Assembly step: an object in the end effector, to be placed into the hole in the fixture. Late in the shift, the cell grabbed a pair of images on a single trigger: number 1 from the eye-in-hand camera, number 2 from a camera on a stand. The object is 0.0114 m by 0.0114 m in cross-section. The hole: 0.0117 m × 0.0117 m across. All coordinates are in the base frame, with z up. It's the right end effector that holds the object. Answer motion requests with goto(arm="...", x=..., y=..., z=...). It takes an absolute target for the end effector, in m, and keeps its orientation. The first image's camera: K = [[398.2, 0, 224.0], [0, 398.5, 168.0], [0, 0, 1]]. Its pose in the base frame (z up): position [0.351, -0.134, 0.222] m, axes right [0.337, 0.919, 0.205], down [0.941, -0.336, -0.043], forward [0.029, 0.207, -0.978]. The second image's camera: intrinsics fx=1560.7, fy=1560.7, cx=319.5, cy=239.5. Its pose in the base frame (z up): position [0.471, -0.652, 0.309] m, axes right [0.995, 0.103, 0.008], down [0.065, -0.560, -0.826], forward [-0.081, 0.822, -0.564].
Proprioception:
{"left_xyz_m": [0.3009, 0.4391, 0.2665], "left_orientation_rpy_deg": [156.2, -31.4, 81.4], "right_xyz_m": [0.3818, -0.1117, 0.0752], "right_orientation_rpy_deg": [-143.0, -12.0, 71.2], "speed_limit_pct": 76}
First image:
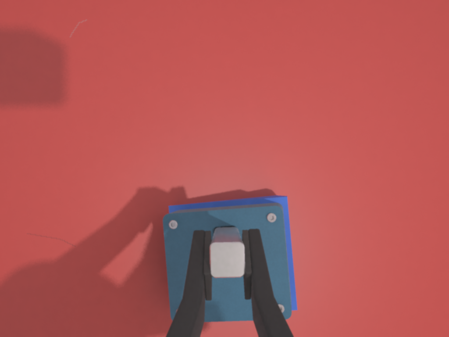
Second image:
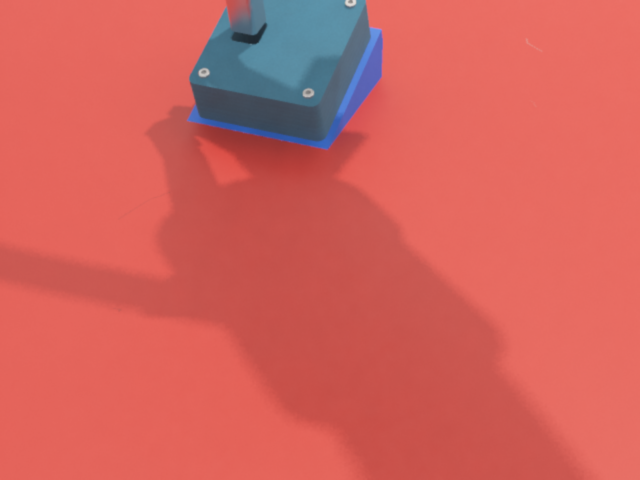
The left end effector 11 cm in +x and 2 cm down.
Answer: goto(arm="left", x=0.4109, y=0.4391, z=0.2465)

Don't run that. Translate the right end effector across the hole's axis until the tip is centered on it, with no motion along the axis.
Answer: goto(arm="right", x=0.3816, y=-0.1126, z=0.0748)

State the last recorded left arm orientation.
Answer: [156.2, -31.4, 81.4]
